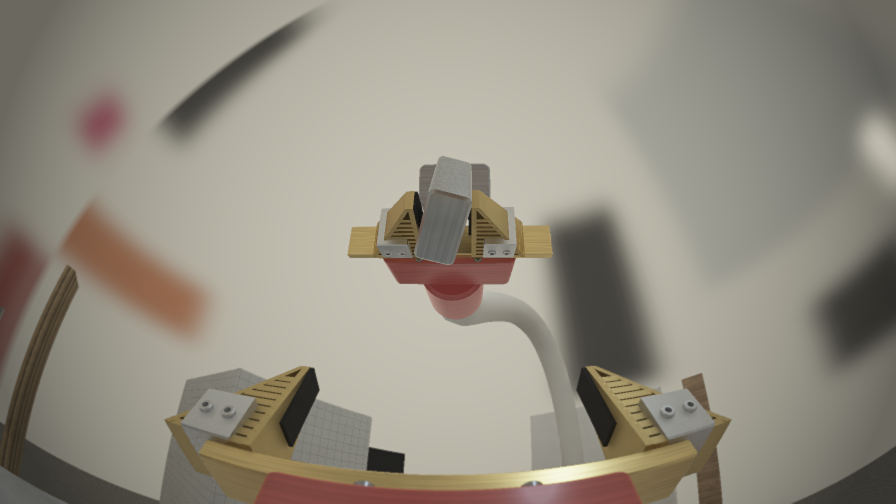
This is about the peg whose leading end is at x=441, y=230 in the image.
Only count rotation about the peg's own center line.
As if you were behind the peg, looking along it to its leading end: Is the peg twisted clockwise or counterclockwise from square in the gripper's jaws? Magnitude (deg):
counterclockwise, 16°

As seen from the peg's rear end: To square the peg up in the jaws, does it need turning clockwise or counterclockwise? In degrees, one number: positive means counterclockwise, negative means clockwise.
-16

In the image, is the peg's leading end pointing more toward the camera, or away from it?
toward
